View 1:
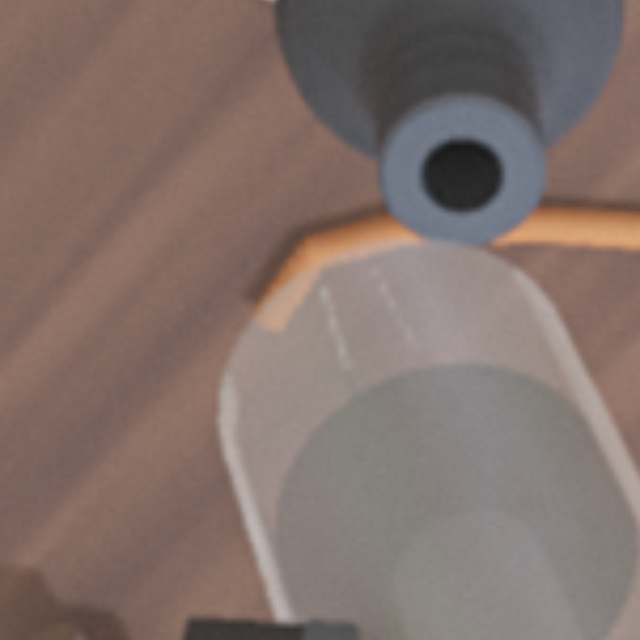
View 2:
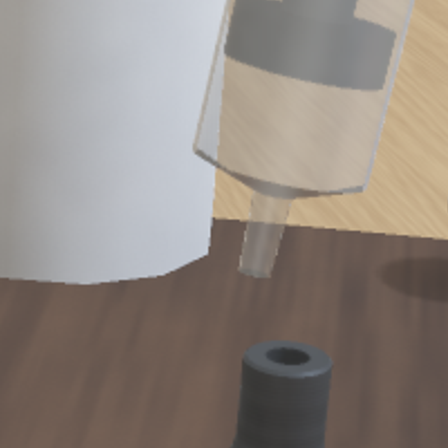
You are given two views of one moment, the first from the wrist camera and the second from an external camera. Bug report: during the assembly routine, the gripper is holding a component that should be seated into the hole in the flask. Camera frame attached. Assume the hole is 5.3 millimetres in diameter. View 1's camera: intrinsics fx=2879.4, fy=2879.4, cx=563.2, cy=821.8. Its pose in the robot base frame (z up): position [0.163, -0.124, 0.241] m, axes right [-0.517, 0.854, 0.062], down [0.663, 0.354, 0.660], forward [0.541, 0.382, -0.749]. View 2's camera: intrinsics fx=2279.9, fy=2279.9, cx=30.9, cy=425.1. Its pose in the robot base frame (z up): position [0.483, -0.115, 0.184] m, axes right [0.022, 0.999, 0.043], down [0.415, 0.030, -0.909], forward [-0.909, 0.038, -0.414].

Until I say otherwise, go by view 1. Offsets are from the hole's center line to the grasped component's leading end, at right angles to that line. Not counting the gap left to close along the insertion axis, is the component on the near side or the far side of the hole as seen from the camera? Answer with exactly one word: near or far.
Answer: far
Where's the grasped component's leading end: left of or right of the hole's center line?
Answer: left
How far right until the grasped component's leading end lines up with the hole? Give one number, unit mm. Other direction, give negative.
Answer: 6.8
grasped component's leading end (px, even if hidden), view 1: (353, 290)
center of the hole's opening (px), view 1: (462, 175)
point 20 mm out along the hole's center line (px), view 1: (474, 349)
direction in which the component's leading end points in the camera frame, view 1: [-0.26, -0.63, 0.73]
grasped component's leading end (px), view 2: (254, 273)
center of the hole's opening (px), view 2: (287, 356)
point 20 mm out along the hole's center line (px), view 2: (303, 194)
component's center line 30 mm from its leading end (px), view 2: (316, 12)
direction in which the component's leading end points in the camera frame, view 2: [-0.20, 0.93, 0.30]
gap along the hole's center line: 11.8 mm
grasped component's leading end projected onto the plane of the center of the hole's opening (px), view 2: (245, 368)
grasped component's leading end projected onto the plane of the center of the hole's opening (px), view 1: (351, 190)
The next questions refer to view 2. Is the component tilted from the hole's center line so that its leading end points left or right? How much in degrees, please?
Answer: left, 8 degrees
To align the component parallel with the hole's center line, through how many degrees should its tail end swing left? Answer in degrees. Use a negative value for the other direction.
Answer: 8
